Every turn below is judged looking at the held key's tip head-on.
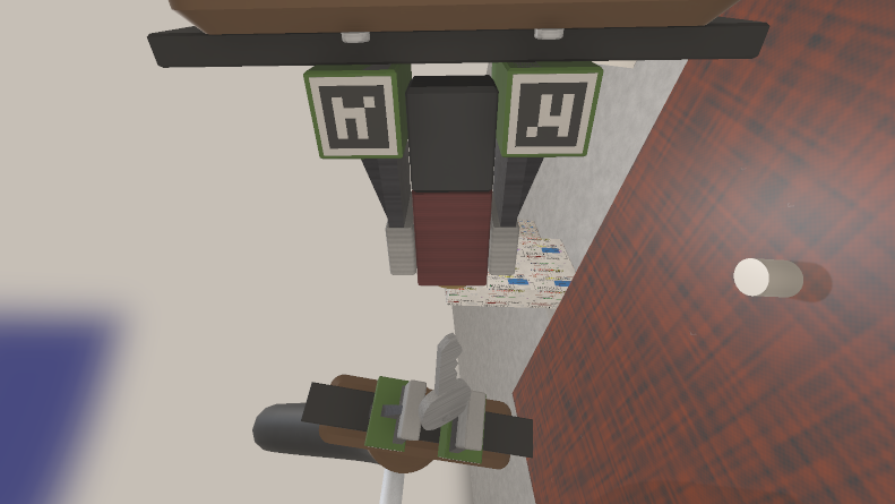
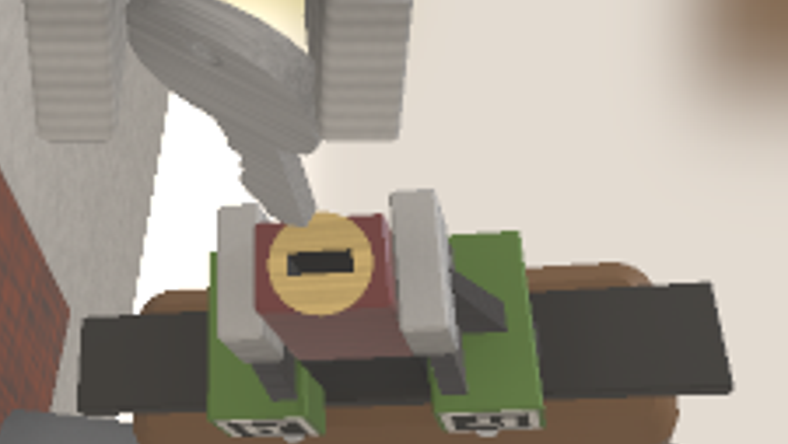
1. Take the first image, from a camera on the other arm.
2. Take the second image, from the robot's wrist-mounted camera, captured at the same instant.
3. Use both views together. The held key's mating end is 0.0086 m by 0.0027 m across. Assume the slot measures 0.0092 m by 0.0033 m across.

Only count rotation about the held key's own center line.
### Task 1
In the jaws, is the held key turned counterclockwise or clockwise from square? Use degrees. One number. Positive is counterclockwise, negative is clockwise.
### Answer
32.1
